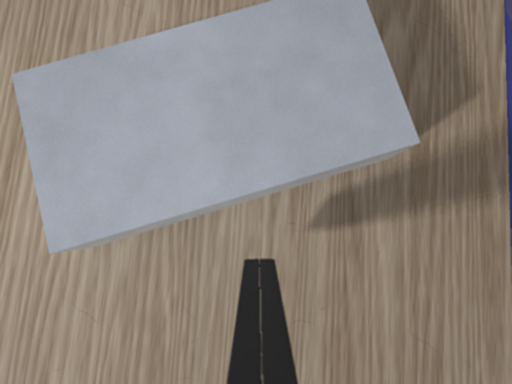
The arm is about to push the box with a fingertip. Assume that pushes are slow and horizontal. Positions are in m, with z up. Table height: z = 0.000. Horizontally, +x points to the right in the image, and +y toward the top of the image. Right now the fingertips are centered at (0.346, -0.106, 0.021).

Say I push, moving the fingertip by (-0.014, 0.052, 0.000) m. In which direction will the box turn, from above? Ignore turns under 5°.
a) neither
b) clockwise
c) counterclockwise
a

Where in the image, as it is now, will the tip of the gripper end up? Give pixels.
(229, 154)

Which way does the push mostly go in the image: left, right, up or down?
up

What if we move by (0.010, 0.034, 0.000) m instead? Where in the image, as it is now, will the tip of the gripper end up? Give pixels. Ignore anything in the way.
(281, 192)

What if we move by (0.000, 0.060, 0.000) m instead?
(259, 138)

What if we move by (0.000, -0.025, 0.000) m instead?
(259, 324)

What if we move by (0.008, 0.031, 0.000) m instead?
(276, 198)
